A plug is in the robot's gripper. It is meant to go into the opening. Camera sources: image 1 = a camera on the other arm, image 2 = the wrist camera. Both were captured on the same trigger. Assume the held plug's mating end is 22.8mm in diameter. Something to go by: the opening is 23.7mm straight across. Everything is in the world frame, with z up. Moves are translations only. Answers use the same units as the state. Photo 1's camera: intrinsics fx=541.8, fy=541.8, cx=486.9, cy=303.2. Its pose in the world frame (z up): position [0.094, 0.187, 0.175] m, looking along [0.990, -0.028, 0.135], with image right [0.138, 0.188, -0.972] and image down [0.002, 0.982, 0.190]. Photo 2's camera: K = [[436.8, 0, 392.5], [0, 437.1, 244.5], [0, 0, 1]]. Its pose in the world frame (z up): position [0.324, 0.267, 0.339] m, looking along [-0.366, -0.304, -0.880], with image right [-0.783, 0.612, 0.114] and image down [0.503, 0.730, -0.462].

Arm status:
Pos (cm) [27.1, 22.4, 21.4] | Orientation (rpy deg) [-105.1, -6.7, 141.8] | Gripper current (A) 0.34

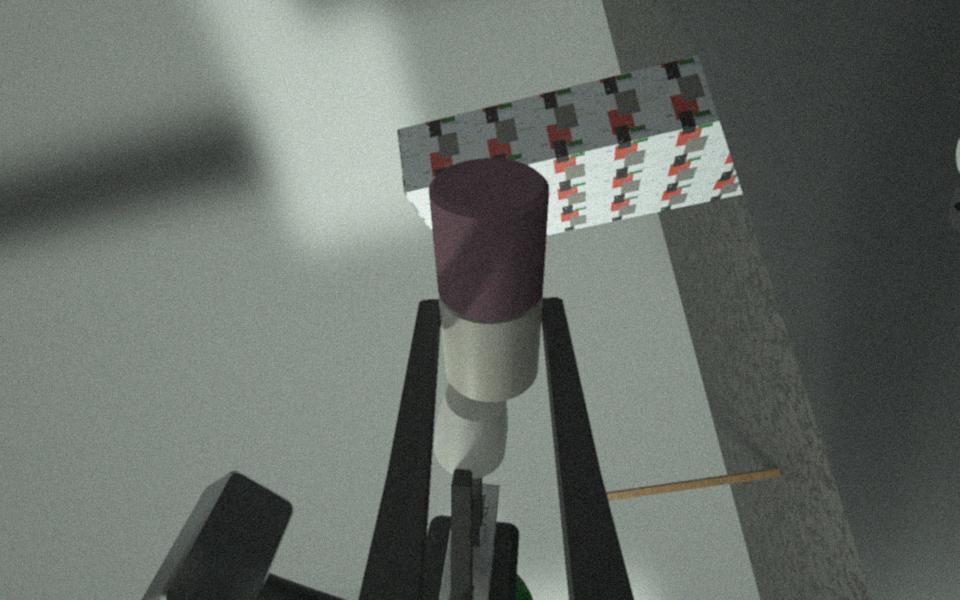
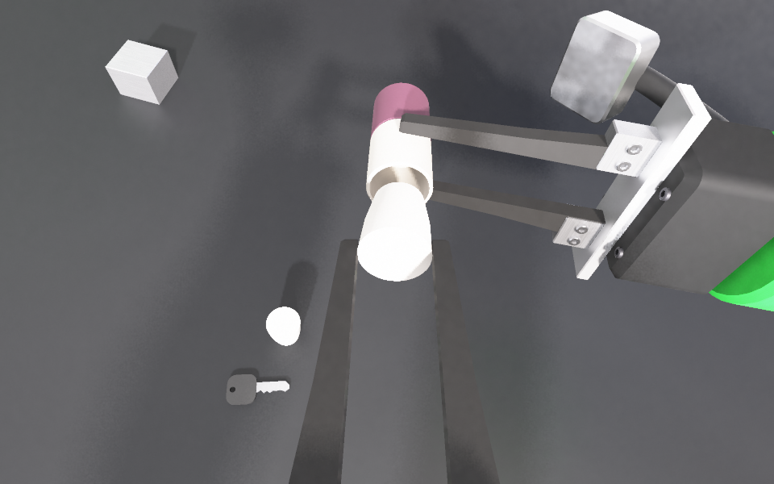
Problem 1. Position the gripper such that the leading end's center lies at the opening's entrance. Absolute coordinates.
[26.3, 21.6, 20.6]
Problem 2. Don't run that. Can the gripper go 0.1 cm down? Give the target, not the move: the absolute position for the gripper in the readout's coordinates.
[27.1, 22.4, 21.3]
